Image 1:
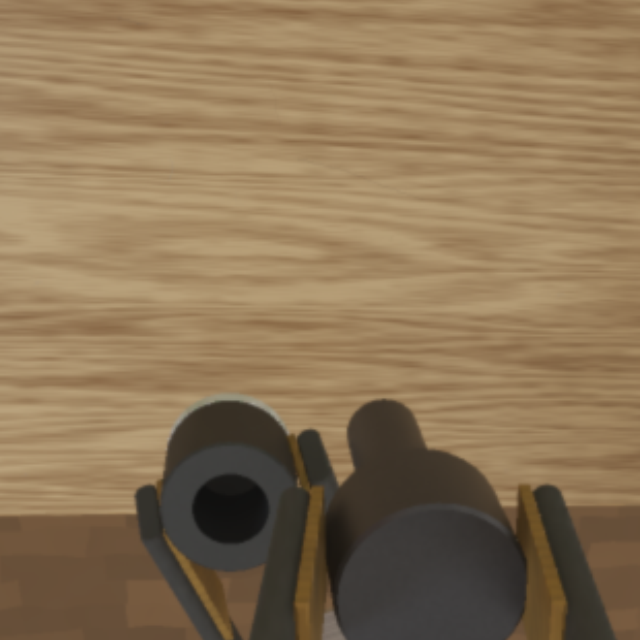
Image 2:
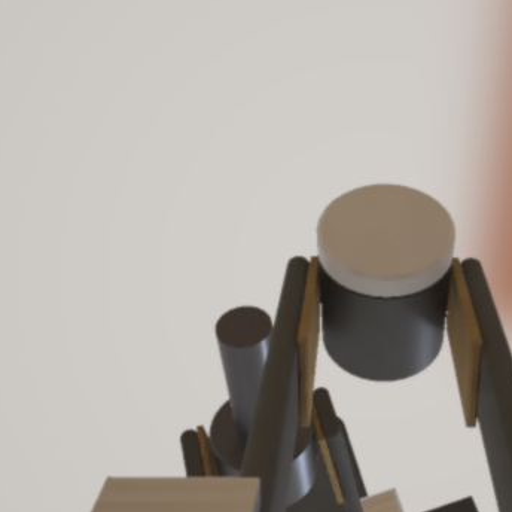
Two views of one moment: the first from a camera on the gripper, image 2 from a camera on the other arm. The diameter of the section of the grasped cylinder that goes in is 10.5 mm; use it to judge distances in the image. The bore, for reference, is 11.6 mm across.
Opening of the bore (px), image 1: (230, 509)
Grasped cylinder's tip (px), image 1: (382, 432)
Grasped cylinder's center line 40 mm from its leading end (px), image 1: (423, 565)
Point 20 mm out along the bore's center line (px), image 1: (231, 566)
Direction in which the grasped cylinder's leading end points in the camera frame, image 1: [-0.12, -0.46, 0.88]
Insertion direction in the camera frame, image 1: [-0.13, -0.41, 0.90]
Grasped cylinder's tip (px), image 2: (243, 326)
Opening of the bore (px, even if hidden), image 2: (382, 333)
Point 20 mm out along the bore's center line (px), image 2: (380, 399)
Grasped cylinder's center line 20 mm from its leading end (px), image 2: (255, 393)
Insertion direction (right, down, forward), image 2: [0.01, -0.68, -0.73]
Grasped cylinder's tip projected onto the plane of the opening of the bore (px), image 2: (240, 308)
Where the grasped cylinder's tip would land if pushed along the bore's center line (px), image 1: (378, 421)

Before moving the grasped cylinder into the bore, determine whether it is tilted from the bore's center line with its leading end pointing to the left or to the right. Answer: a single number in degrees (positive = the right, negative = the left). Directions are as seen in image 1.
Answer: 1

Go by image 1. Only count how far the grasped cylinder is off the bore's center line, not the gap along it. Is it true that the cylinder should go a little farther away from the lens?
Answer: Yes

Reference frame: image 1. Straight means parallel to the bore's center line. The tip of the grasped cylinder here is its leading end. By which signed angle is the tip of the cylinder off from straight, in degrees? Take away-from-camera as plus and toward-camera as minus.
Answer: -3°

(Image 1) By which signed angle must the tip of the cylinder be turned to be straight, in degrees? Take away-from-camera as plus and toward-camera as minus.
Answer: +3°

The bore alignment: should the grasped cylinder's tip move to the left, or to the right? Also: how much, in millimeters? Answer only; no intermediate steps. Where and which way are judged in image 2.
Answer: Right, 25 mm
